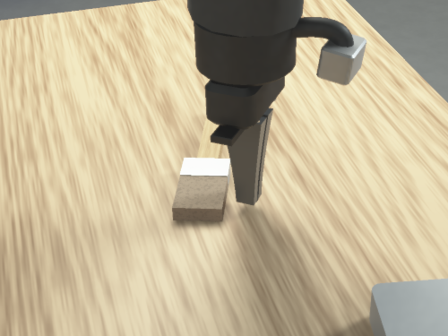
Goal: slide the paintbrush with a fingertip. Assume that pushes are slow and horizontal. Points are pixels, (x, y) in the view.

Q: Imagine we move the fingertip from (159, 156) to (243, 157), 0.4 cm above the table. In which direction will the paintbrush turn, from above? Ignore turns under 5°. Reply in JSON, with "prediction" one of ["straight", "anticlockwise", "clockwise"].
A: {"prediction": "clockwise"}
